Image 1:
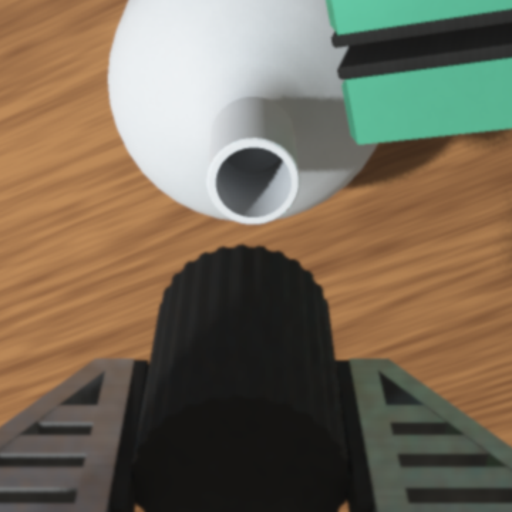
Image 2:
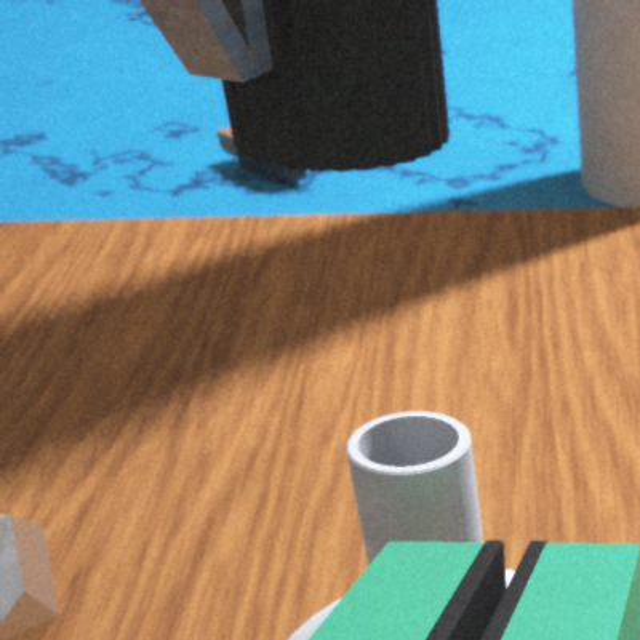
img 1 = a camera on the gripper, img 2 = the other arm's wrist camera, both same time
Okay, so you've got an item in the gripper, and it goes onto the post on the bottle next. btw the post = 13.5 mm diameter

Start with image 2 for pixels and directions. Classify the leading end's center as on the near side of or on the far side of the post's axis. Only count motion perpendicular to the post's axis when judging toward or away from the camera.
far side
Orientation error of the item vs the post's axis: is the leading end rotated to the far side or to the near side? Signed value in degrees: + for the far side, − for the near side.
0
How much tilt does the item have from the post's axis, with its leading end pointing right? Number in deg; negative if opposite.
-1
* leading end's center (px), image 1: [244, 321]
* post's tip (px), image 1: [253, 183]
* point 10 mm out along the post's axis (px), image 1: [254, 213]
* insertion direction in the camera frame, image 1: [0.00, -0.55, 0.83]
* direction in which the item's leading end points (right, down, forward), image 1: [0.01, -0.54, 0.84]
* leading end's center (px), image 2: [343, 136]
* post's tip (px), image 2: [408, 440]
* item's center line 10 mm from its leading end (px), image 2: [328, 27]
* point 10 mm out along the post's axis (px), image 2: [396, 360]
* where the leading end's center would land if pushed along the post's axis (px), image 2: [392, 430]
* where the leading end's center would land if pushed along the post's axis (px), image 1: [243, 200]
